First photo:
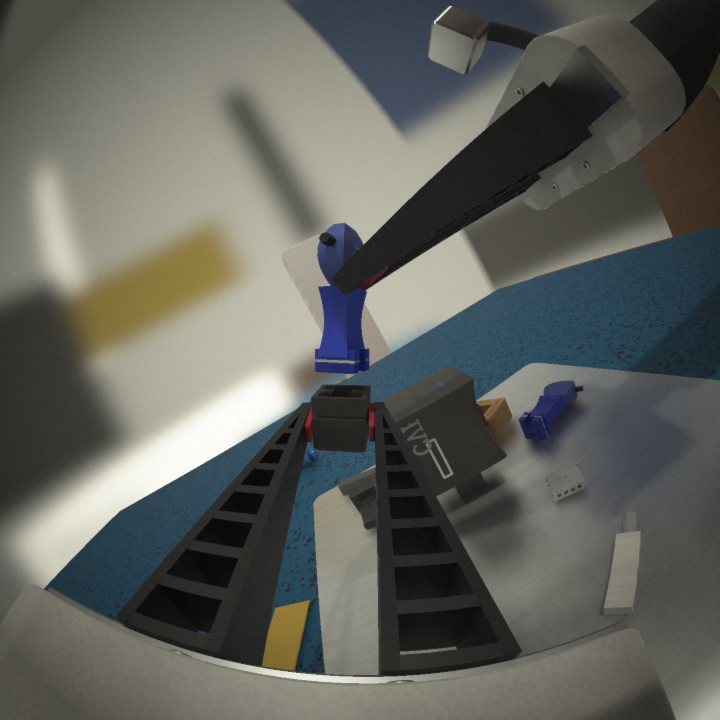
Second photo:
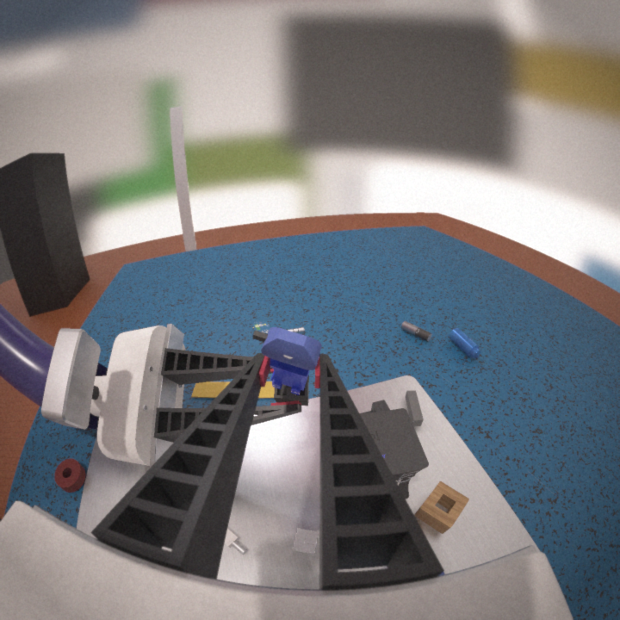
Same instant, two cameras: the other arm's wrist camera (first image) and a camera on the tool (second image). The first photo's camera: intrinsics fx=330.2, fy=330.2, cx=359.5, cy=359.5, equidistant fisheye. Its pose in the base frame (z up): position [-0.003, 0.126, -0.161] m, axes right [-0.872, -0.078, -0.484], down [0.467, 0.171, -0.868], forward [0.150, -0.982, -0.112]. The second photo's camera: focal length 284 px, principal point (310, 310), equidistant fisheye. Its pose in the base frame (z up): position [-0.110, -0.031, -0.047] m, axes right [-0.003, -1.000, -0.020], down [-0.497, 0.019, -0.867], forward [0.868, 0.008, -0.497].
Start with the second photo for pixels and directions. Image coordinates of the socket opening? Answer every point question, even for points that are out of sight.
(291, 382)
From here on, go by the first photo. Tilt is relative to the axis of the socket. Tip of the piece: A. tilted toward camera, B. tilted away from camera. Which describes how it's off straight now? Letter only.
A
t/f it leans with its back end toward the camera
false
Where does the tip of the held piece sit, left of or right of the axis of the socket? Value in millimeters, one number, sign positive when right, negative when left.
+0.3
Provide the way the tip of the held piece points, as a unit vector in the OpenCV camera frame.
[-0.01, 1.00, 0.08]
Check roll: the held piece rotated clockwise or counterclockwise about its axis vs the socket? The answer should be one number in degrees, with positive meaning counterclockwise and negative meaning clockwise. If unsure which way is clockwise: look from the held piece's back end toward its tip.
-15.3
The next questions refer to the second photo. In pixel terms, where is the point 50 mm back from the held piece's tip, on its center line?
(291, 349)
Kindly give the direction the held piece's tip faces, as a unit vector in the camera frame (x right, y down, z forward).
[-0.08, 0.51, 0.85]
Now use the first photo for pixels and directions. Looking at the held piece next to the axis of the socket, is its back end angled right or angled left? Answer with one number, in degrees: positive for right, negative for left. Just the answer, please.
+1.2
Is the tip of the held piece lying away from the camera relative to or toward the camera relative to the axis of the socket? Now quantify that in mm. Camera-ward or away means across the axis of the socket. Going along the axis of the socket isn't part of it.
Toward, 0.2 mm
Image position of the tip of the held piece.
(342, 371)
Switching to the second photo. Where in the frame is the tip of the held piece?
(290, 378)
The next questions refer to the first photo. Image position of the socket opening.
(342, 391)
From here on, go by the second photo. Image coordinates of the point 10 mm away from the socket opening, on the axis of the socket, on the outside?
(290, 377)
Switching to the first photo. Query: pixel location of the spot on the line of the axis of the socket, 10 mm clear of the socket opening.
(342, 369)
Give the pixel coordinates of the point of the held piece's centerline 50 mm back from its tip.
(344, 258)
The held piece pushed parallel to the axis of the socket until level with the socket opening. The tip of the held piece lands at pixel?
(343, 391)
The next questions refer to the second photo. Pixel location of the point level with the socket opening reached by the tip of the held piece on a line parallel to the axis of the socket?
(291, 382)
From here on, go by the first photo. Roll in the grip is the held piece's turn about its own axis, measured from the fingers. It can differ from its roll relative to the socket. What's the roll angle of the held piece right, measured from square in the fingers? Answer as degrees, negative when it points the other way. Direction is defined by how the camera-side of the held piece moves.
-15.3
